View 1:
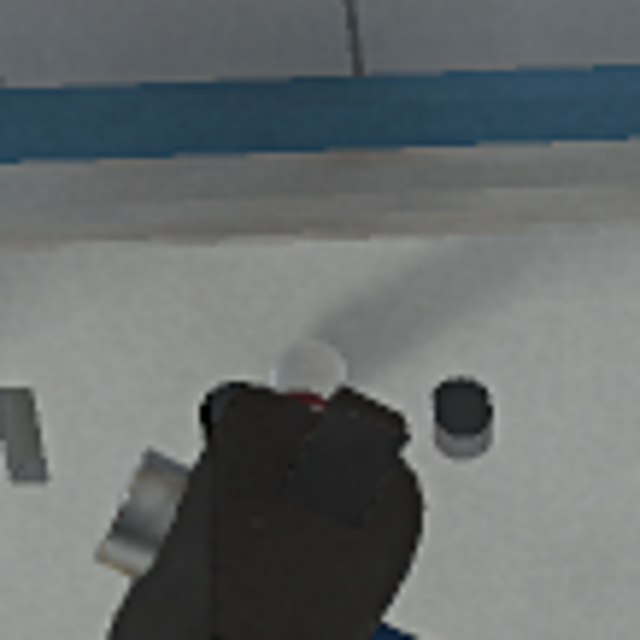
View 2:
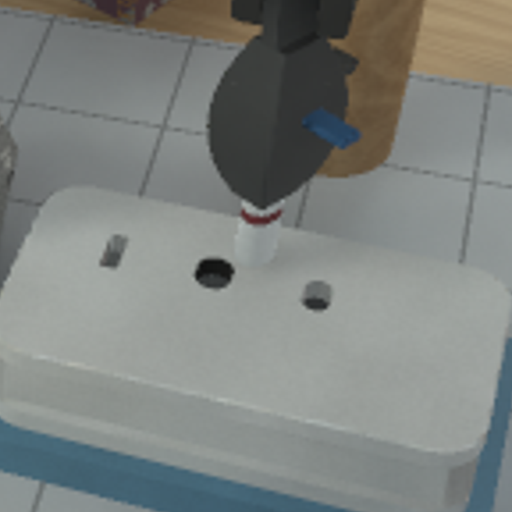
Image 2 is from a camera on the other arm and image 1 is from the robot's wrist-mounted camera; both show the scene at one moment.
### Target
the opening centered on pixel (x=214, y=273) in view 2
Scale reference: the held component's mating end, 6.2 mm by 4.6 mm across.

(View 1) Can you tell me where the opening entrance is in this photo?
(241, 427)
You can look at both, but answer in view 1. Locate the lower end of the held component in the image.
(305, 381)
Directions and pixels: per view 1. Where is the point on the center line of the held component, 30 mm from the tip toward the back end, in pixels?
(252, 629)
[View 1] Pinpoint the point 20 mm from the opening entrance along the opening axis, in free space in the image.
(200, 594)
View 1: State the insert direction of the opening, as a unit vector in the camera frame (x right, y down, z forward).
[-0.02, -0.51, 0.86]
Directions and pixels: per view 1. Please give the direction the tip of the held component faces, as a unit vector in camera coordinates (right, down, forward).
[-0.02, -0.47, 0.88]
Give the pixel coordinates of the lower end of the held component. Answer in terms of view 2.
(254, 255)
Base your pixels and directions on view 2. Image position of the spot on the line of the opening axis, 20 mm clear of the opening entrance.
(228, 165)
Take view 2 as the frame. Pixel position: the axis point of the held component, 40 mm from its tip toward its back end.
(292, 20)
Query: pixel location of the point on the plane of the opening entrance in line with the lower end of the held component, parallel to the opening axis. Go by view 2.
(253, 262)
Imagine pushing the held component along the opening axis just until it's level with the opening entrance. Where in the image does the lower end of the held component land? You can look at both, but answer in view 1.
(307, 371)
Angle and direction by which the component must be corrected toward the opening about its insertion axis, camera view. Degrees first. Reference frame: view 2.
31° counterclockwise
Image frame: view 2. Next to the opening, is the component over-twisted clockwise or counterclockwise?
clockwise
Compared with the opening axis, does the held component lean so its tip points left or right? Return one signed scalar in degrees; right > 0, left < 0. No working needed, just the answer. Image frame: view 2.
0
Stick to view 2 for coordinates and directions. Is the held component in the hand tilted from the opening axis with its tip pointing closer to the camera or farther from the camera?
Closer
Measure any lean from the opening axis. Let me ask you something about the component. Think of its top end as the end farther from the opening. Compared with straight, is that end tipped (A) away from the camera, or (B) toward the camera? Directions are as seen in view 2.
A
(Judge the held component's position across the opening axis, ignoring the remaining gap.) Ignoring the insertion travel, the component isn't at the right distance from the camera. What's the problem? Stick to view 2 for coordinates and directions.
It's too far from the camera.
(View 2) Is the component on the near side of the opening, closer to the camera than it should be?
No
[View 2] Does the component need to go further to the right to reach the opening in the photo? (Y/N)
N
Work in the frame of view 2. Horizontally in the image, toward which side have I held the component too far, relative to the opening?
The right.
